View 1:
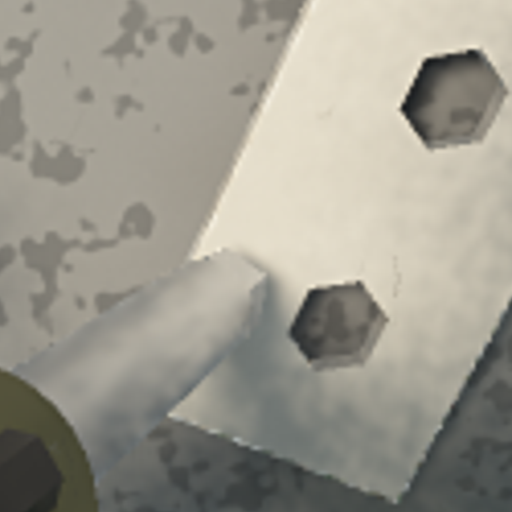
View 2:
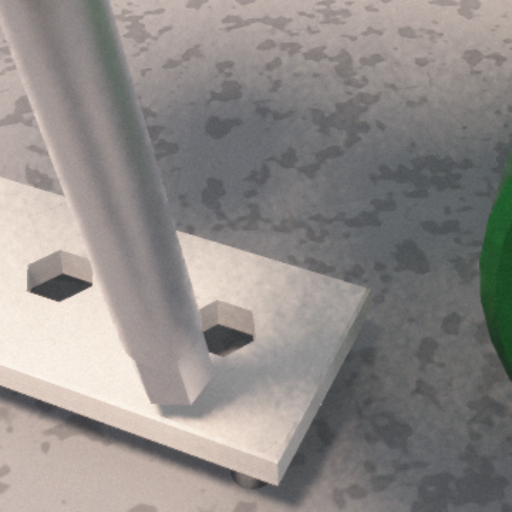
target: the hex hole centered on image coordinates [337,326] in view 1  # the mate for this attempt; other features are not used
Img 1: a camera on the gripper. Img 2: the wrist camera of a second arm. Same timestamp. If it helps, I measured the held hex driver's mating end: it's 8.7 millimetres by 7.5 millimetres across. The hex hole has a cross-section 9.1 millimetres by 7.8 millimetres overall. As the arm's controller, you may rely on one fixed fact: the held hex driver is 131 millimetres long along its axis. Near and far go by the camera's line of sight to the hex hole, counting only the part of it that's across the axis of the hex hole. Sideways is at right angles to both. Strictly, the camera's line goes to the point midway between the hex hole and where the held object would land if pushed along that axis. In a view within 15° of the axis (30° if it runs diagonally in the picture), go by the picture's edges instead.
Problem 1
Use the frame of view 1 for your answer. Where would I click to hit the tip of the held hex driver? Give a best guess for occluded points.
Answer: (221, 295)
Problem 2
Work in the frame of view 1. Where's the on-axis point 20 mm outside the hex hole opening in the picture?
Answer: (373, 389)
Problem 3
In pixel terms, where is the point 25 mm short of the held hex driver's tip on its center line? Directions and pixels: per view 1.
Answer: (165, 339)
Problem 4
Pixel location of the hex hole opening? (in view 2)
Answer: (220, 327)
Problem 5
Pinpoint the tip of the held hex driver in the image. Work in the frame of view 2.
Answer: (175, 374)
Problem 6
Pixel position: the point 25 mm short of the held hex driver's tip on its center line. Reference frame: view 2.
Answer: (133, 248)
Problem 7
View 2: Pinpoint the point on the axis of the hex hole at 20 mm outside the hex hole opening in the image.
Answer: (215, 195)
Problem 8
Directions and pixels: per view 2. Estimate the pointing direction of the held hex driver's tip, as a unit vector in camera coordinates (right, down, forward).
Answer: [0.14, 0.66, 0.74]
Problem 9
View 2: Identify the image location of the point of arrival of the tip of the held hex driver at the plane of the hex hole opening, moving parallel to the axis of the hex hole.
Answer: (177, 401)
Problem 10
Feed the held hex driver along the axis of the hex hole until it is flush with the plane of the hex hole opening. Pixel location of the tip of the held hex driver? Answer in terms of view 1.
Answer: (217, 284)
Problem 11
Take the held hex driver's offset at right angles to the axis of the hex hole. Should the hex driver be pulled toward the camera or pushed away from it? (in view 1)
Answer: pushed
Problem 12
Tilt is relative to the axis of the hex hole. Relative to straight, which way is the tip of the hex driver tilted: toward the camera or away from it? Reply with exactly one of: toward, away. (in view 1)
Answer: away
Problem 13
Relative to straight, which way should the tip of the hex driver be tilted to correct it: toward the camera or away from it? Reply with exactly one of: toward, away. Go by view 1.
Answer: toward
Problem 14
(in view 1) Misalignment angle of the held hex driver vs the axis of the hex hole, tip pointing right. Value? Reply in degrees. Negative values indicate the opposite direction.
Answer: 11
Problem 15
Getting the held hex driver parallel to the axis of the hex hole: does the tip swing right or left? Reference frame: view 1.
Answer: left
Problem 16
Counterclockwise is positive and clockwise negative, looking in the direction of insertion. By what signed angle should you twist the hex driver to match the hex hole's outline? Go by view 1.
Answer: -18°
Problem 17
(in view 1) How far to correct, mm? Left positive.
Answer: -7.9 mm
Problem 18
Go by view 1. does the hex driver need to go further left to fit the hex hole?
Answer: no
